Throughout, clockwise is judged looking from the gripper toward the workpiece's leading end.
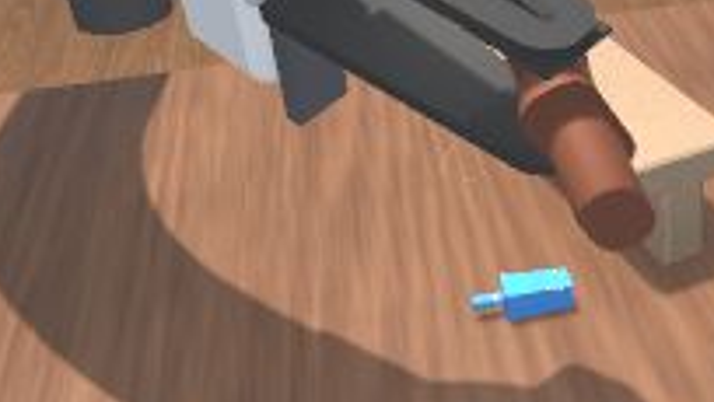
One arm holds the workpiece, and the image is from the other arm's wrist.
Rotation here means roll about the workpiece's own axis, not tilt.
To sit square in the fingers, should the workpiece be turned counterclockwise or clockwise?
Counterclockwise
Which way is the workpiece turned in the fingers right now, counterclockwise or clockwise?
Clockwise
